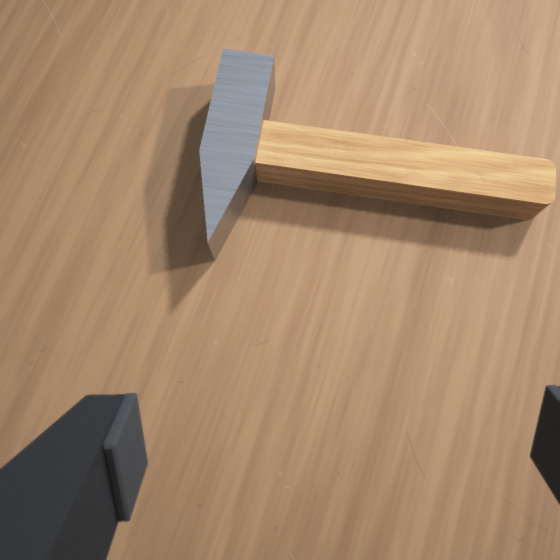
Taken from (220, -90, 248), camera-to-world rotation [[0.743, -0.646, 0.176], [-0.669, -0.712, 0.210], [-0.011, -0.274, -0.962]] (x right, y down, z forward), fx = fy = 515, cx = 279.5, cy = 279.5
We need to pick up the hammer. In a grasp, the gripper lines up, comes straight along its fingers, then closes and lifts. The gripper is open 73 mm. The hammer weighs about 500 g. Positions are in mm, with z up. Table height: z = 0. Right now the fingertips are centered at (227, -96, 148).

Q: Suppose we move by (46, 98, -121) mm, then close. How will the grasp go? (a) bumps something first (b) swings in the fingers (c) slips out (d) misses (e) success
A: b

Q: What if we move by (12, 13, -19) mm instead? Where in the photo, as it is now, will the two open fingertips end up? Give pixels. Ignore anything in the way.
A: (172, 347) and (488, 341)
